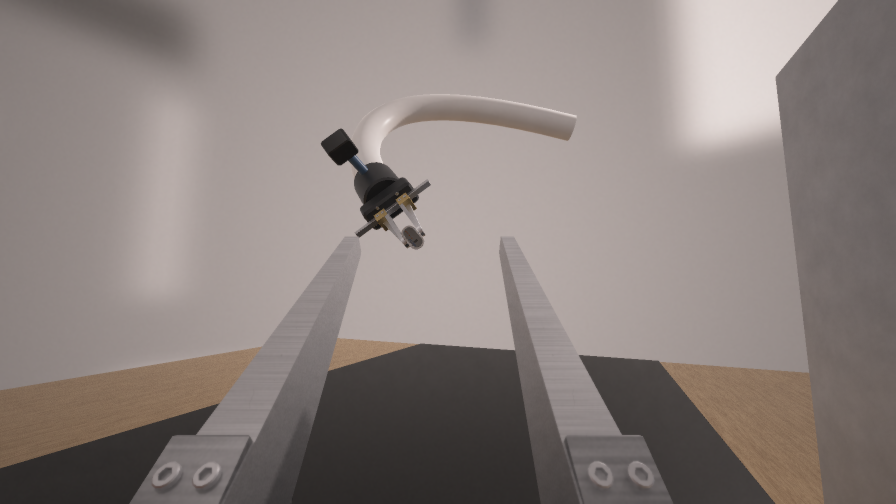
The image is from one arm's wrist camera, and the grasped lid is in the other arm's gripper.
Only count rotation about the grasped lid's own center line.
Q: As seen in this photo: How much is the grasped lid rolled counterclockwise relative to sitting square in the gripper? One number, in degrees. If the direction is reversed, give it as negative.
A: +4

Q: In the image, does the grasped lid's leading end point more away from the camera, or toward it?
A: toward
